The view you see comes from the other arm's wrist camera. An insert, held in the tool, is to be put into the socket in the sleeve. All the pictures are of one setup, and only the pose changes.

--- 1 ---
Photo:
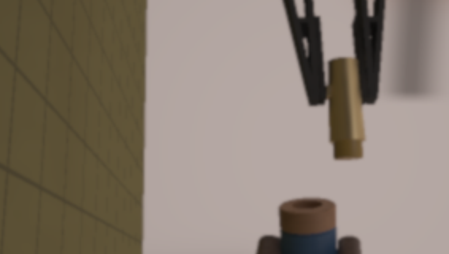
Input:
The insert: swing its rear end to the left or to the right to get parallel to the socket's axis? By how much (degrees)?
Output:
1.4° right

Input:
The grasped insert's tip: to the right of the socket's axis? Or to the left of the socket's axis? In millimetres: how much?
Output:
13.1 mm right

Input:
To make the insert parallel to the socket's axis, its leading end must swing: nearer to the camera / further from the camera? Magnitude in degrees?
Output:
16.8° further

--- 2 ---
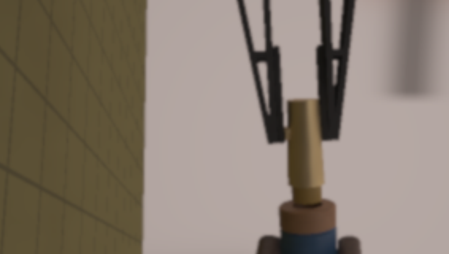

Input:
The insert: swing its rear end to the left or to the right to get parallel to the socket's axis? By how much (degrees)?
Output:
0.0°

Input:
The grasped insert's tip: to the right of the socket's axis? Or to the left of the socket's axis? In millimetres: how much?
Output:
0.0 mm

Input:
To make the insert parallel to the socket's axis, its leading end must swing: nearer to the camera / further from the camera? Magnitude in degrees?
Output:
0.0°

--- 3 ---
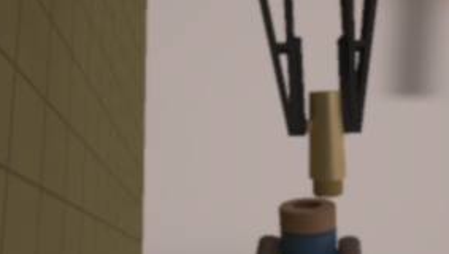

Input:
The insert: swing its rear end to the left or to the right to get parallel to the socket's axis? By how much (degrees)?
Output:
0.0°

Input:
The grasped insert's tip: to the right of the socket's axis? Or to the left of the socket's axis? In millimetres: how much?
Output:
6.4 mm right

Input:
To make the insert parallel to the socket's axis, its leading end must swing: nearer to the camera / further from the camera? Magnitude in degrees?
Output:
0.0°

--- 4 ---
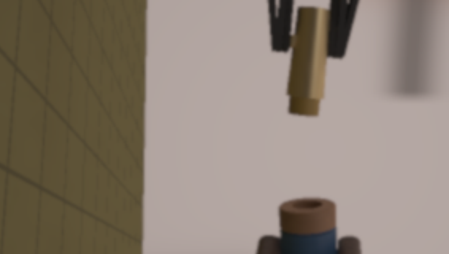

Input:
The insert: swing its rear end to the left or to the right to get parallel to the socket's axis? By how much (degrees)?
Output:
8.2° left

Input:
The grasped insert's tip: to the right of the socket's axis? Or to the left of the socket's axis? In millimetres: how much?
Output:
0.1 mm left

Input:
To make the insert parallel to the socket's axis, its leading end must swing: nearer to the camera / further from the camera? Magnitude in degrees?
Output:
1.2° further

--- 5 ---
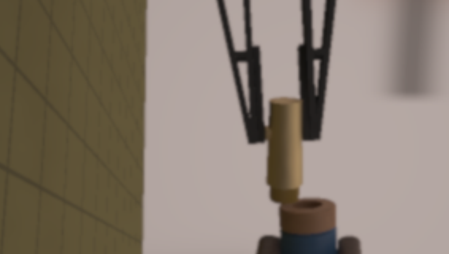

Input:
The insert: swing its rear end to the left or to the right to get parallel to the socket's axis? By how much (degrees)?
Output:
3.5° left

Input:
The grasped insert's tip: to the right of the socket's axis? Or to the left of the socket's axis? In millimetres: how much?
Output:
6.9 mm left

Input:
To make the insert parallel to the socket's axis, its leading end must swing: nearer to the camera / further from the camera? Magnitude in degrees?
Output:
7.7° nearer

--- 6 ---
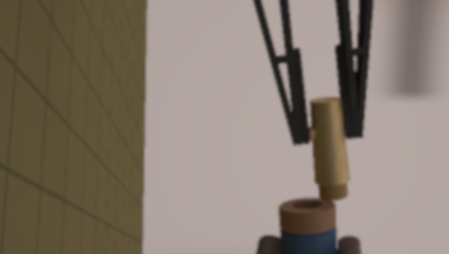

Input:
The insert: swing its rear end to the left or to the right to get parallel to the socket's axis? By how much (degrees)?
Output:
3.0° right

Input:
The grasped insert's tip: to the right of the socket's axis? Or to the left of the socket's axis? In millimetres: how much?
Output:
8.3 mm right

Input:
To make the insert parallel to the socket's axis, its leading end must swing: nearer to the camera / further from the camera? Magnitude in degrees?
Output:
5.3° nearer

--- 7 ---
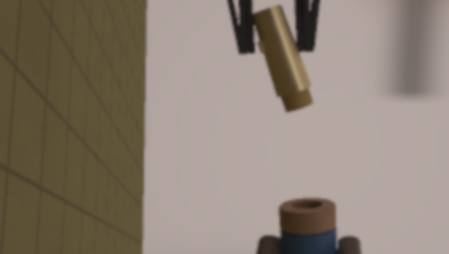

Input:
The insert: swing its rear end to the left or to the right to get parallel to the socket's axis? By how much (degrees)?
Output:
16.4° right

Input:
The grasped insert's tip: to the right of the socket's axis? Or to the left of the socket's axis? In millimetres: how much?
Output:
1.0 mm left

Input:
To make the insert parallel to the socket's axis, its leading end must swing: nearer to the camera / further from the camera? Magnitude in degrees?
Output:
1.6° nearer

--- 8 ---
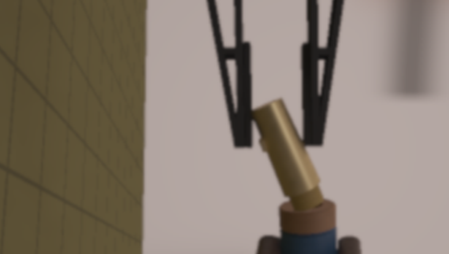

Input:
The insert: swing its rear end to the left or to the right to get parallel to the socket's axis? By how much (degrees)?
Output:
20.3° right

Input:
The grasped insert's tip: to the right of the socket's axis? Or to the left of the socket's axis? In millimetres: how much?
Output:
0.7 mm right

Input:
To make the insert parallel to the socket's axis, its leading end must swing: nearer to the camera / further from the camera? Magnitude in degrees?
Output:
1.4° nearer
